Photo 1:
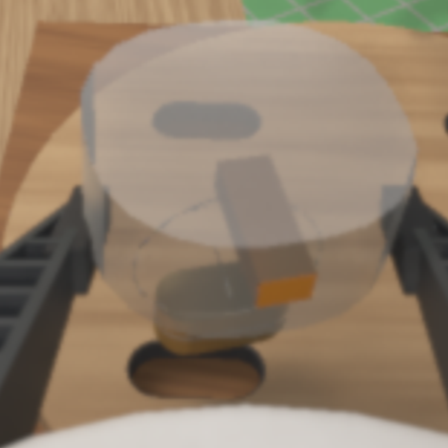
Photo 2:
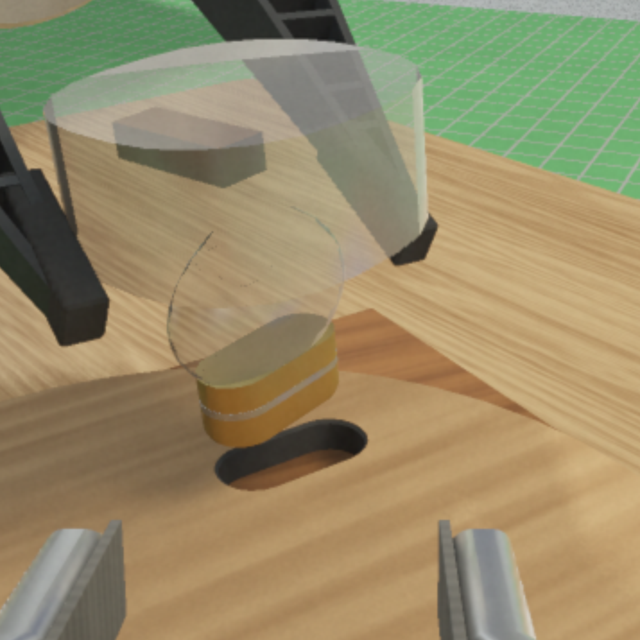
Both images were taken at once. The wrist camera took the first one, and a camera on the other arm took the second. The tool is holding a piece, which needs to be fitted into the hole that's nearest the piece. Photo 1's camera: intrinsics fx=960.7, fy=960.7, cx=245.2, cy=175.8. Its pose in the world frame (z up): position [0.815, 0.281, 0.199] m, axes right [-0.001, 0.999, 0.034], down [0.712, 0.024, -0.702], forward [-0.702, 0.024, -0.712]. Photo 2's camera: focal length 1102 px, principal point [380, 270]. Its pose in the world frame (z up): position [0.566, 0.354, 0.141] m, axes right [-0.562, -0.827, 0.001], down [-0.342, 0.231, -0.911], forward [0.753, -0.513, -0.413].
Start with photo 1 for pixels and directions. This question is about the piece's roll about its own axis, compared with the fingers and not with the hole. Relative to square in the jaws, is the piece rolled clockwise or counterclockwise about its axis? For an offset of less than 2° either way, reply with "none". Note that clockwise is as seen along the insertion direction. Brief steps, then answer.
Across its tip, its midline runs from [157, 334] to [279, 313]
Square in the fingers, that would run from [156, 319] to [282, 327]
So it's rolled about 16° counterclockwise
=> Counterclockwise

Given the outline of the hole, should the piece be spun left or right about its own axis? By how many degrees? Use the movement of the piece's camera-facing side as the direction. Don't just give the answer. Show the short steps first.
Across its tip, its midline runs from [157, 334] to [279, 313]
Matched to the hole, that would run from [156, 319] to [282, 327]
So it's rolled about 16° right
=> Left, 16°

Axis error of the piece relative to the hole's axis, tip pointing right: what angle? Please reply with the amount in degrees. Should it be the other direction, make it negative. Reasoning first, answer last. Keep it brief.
Tip at [219, 323]
50 mm back along its center line: [245, 139]
If it were straight, that would be at [224, 135]
The difference has a component of 21.3 px right
At about 6.35 px/mm, that's 21.3 / 6.35 = 3.4 mm
Its top leans asin(3.4 / 50) = 4° that way, so its tip points left
=> -4

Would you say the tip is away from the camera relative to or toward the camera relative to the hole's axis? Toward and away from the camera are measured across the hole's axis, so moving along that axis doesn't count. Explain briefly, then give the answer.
Photo 1: tip at [219, 323], hole at [196, 368]
Photo 2: tip at [274, 407], hole at [292, 452]
Let g be the gap along the axis, d the offset away from photo 1's camera, and s the offset to the right in photo 1
s ≈ 4.6 mm
In photo 1 it looks 8.4 mm out along the axis: 0.55 g + 0.84 d - 0.02 s = 8.4
In photo 2 it looks 7.5 mm out along the axis: 0.83 g - 0.48 d - 0.28 s = 7.5
Solving: g = 11.9 mm, d = 2.3 mm
=> Away

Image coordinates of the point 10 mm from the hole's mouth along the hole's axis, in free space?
[196, 339]

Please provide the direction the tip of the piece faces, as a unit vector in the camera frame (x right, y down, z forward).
[-0.10, 0.69, 0.72]

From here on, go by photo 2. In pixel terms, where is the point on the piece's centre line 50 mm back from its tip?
[238, 114]

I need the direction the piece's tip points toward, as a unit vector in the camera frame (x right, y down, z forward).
[0.06, 0.90, 0.44]

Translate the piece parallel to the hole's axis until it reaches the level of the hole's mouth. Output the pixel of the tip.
[276, 468]

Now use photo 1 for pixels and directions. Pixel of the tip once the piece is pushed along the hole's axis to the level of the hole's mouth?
[218, 358]

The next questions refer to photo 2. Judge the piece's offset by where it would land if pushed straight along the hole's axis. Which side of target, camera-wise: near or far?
Near.

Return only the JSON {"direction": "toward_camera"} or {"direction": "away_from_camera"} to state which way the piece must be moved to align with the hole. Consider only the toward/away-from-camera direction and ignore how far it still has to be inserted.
{"direction": "away_from_camera"}
